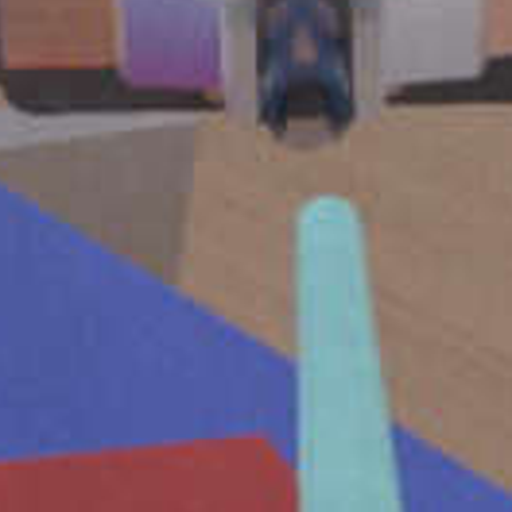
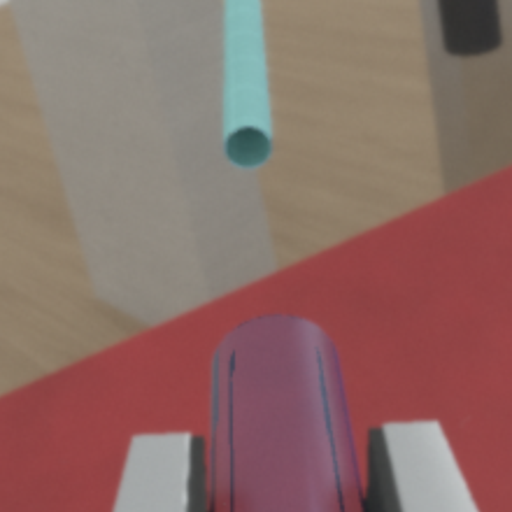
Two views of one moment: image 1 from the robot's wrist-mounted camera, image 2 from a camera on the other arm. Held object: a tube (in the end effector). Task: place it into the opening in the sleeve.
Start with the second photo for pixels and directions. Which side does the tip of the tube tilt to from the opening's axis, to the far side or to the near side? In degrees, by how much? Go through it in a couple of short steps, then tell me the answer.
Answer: Tip at [248, 147]
50 mm back along its center line: [243, 28]
If it were straight, that would be at [242, 46]
The difference has a component of 18.9 px to the near side
At about 4.65 px/mm, that's 18.9 / 4.65 = 4.1 mm
Its back end leans asin(4.1 / 50) = 5° that way, so its tip points to the far side
Answer: 5 degrees to the far side

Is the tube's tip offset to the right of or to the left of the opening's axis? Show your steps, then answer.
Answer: Tip at [248, 147], opening at [275, 366]
Gap along the axis ≈ 52.1 mm
Pushed straight in, it lands at [260, 354]
Its miss has a component of 13.9 px left
Scale that way ≈ 9.55 px/mm
Offset = 13.9 / 9.55 = 1.5 mm
Answer: left

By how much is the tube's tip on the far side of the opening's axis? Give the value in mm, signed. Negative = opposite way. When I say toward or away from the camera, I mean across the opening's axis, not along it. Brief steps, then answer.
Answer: The second photo: tip at [248, 147], opening at [275, 366]
The first photo: tip at [328, 226], opening at [307, 110]
Let g be the gap along the axis, d the offset away from the second photo's camera, and s the offset to the right in the second photo
s ≈ -1.5 mm
In the second photo it looks 33.0 mm out along the axis: 0.61 g - 0.8 d - 0.01 s = 33.0
In the first photo it looks 14.4 mm out along the axis: 0.31 g + 0.95 d - 0.08 s = 14.4
Solving: g = 51.7 mm, d = -1.8 mm
Answer: -1.8

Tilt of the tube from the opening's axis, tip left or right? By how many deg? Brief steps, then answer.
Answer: Tip at [248, 147]
50 mm back along its center line: [243, 28]
If it were straight, that would be at [242, 46]
The difference has a component of 2.5 px right
At about 4.88 px/mm, that's 2.5 / 4.88 = 0.5 mm
Its back end leans asin(0.5 / 50) = 1° that way, so its tip points left
Answer: 1 degree left
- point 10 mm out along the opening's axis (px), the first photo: [308, 130]
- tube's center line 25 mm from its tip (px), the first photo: [333, 295]
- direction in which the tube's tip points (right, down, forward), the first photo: [-0.02, -0.27, 0.96]
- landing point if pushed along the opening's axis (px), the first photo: [317, 99]

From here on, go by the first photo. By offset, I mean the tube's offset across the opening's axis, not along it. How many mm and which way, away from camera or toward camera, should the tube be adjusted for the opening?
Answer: 1.6 mm away from the camera.

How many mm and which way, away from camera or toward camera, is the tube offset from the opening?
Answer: 1.6 mm toward the camera.
